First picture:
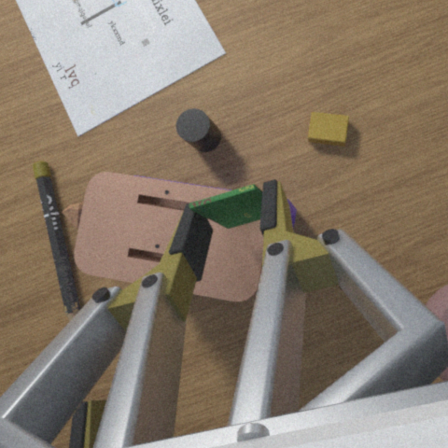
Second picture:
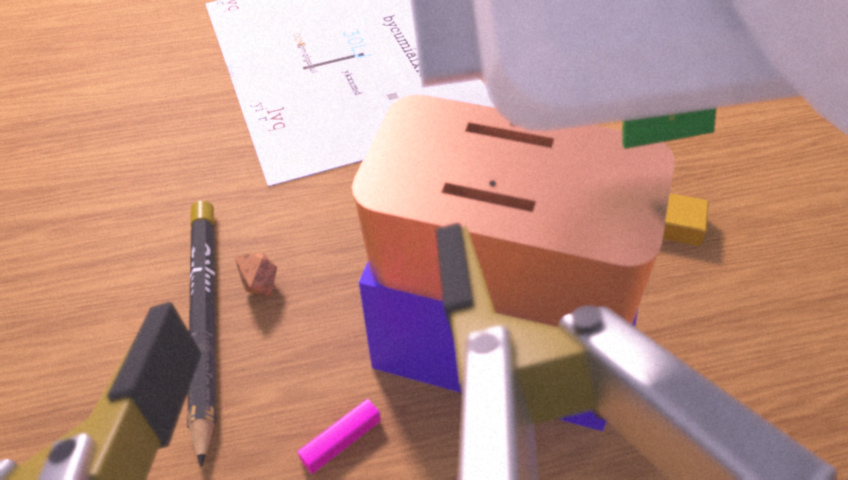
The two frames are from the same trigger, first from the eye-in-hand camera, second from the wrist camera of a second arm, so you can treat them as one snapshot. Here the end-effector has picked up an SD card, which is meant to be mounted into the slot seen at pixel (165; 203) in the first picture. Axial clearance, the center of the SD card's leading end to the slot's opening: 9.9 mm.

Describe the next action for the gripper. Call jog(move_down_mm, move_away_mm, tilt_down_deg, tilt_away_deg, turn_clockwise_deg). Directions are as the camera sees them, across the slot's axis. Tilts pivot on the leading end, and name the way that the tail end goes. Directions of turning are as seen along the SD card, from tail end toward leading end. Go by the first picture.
jog(-6.2, 42.7, 14, -9, 23)
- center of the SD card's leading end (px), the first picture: x=254, y=219
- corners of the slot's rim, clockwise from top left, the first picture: x=138, y=194, x=193, y=202, x=192, y=212, x=136, y=203
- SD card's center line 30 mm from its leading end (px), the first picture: x=223, y=198
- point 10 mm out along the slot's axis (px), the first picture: x=154, y=202
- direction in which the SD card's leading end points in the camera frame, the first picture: [0.25, 0.33, 0.91]
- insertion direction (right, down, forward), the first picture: [0.10, 0.09, 0.99]
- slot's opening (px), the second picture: x=509, y=134
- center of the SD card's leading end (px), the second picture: x=667, y=139
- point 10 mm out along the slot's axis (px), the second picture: x=510, y=110
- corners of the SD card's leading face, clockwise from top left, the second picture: x=622, y=145, x=711, y=129, x=714, y=133, x=624, y=149
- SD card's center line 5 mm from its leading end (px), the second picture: x=668, y=123
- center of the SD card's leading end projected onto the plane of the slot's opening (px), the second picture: x=660, y=164
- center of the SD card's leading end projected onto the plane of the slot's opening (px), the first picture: x=259, y=218
